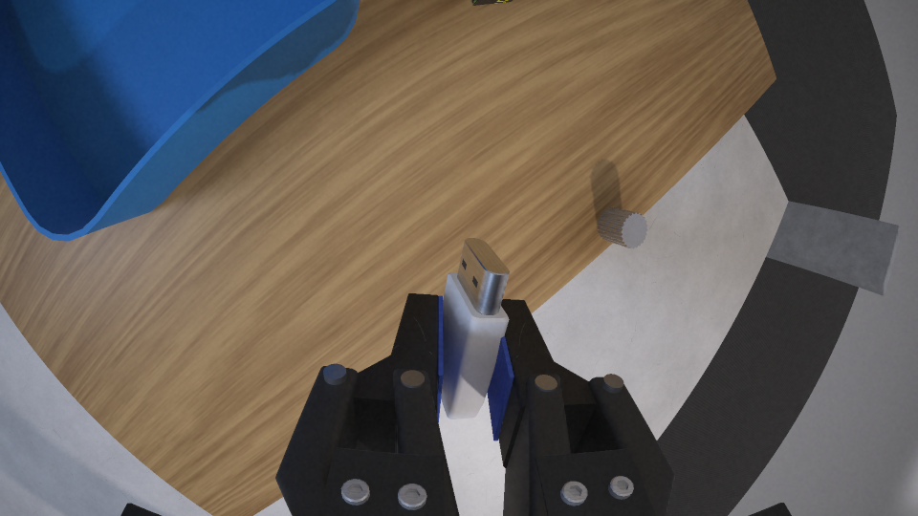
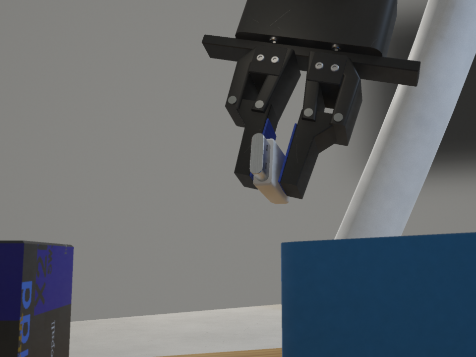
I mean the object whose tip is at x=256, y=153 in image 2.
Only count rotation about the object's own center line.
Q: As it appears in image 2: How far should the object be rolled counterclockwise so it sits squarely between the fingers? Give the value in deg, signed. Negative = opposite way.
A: -13
